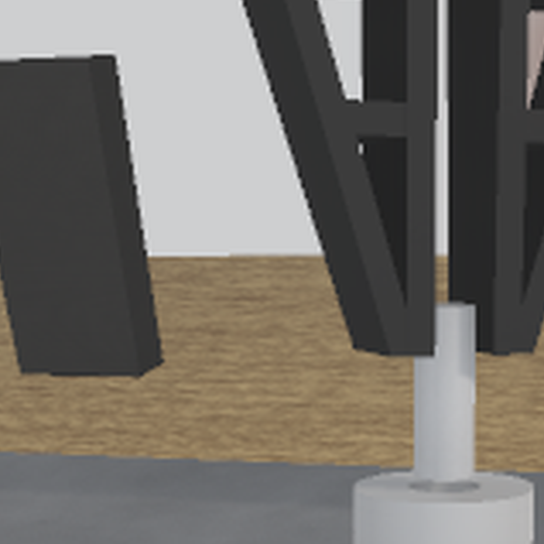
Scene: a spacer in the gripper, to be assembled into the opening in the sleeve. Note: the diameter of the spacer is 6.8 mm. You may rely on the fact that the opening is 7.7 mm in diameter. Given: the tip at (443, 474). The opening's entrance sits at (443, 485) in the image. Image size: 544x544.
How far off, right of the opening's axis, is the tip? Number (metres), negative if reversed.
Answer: 0.0000
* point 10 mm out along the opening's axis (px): (444, 397)
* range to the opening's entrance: 14.4 cm
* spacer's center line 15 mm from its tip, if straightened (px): (444, 340)
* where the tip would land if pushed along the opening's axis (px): (443, 485)
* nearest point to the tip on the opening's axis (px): (443, 474)
